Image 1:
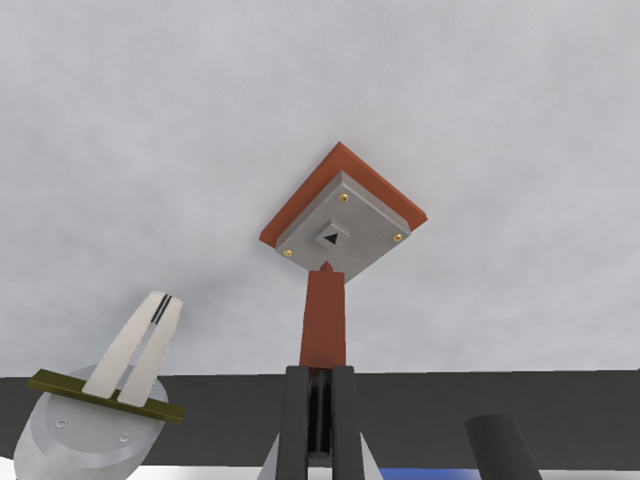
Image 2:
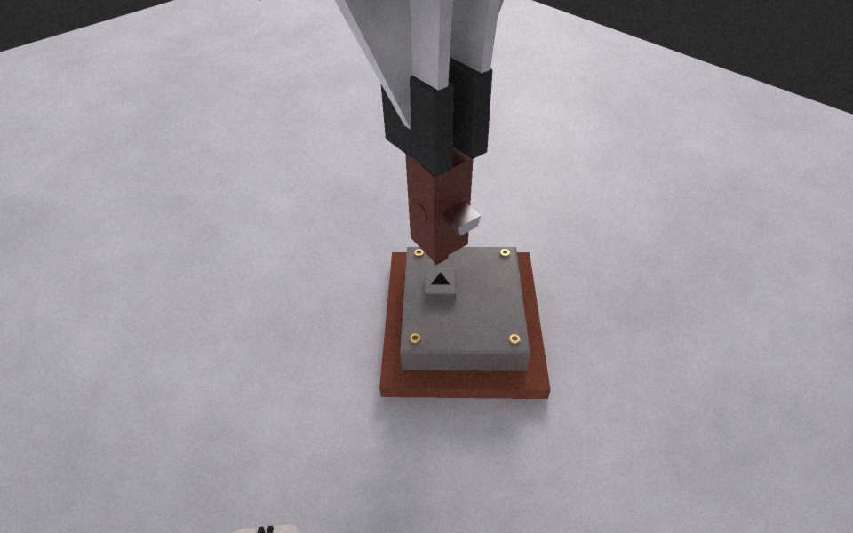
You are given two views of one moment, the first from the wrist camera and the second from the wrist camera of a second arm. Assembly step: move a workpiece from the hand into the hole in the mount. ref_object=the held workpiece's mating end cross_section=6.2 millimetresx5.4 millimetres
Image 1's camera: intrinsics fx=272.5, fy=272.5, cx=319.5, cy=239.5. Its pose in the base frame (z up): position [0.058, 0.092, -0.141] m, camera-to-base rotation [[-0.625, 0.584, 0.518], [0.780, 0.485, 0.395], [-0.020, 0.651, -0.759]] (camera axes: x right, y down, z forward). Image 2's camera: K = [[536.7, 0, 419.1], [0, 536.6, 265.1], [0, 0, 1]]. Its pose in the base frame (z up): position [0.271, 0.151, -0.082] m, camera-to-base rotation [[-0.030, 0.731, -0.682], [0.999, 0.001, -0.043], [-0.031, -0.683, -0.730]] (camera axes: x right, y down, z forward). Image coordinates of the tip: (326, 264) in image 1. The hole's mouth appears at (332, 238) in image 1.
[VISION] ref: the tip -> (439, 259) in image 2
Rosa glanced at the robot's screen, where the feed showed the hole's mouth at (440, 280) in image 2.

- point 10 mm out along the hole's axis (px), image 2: (440, 263)
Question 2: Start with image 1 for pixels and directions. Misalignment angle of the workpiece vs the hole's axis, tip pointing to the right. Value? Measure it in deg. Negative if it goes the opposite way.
+2
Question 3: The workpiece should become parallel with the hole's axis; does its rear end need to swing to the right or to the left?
right
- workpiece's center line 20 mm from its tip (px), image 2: (439, 222)
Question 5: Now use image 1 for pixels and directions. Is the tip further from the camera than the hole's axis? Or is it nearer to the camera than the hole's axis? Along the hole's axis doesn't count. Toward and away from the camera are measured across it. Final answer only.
further
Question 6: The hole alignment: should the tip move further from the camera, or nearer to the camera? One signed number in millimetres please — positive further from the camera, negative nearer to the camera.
-2.4
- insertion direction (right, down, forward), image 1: [0.02, -0.65, 0.76]
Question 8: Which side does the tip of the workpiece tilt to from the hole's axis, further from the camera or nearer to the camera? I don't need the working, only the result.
nearer
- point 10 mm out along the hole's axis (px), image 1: (332, 252)
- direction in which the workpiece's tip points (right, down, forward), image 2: [0.03, 0.64, 0.77]
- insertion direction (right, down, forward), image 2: [0.03, 0.68, 0.73]
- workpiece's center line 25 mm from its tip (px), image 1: (324, 311)
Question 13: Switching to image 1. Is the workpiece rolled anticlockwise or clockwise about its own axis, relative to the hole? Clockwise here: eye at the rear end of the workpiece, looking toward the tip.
anticlockwise
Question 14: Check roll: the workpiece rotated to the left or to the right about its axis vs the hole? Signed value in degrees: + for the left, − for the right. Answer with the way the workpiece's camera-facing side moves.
+37
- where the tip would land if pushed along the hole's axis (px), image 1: (326, 242)
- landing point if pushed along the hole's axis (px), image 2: (439, 286)
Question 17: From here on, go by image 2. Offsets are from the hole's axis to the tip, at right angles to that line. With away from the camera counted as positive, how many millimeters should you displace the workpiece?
3.6 mm
